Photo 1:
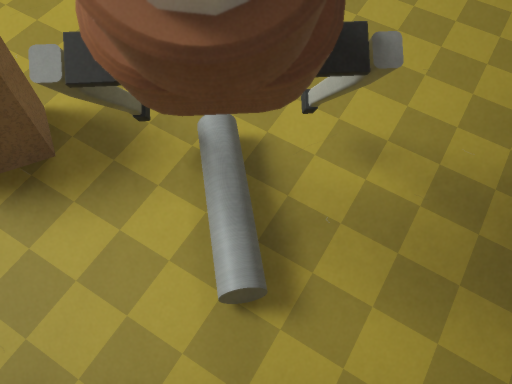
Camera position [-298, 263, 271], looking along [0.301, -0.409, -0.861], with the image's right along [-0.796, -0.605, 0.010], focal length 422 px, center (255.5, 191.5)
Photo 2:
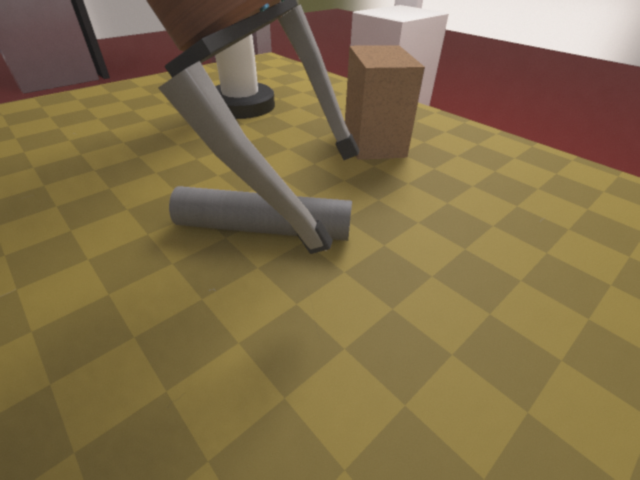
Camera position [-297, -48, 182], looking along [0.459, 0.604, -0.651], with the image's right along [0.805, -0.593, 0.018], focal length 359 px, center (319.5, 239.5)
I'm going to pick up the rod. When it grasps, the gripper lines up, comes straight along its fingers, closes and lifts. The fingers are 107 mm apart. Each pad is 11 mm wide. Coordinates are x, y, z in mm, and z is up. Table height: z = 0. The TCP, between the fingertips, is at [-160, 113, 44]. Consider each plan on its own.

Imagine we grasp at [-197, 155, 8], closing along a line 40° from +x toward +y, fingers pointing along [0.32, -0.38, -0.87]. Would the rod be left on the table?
No.

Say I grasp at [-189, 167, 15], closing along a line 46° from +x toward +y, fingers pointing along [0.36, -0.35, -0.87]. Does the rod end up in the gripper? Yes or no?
Yes

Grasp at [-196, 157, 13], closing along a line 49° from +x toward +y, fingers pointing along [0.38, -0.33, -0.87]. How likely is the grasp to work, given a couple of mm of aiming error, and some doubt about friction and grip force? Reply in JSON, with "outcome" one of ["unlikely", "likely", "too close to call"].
{"outcome": "likely"}

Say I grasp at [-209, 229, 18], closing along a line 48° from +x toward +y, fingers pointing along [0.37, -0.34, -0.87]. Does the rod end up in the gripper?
No

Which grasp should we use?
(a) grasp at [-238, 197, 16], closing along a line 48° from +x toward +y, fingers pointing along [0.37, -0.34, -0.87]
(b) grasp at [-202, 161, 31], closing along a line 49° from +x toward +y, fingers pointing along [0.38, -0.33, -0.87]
(a)

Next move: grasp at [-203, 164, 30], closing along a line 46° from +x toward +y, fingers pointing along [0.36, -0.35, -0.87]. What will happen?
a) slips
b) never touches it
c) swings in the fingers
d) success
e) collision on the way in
a

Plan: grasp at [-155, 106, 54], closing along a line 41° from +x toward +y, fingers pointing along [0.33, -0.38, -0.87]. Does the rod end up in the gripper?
No.

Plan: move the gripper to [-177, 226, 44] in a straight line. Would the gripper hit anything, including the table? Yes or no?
No

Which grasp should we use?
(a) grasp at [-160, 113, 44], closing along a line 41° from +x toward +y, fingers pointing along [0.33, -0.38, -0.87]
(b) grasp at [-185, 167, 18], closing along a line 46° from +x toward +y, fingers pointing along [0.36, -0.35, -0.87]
(b)

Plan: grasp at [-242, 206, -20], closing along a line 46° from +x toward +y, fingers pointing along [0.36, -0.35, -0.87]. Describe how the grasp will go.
A finger hits the table on the way in.

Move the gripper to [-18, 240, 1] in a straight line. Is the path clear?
No

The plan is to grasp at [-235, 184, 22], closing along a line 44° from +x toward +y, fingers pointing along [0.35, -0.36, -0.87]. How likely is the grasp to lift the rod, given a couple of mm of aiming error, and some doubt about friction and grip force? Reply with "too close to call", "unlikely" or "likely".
too close to call

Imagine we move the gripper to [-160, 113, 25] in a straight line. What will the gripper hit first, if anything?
Nothing
